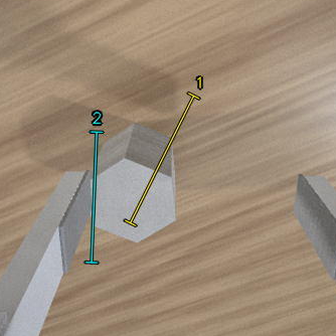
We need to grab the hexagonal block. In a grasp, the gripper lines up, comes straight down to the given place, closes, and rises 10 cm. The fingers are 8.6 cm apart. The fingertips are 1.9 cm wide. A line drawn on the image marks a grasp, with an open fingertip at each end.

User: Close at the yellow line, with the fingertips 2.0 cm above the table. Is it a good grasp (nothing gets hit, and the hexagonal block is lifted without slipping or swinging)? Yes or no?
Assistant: Yes
